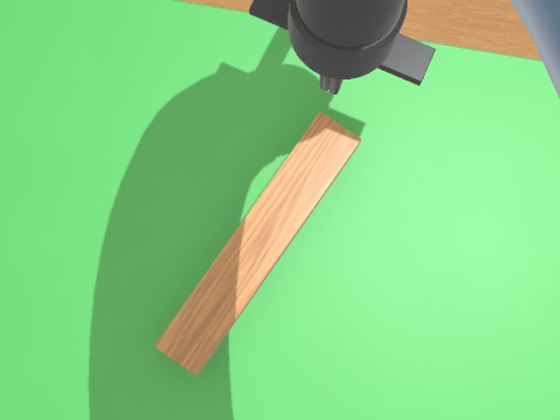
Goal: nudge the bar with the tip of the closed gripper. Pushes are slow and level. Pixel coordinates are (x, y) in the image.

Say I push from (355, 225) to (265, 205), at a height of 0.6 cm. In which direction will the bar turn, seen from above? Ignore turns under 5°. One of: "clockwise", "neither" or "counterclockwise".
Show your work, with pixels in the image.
In the image, it goes mostly left.
The center of mass is at (259, 242).
The push's line passes above the center of mass.
Pushing left, above the center of mass, turns it counterclockwise.
Answer: counterclockwise
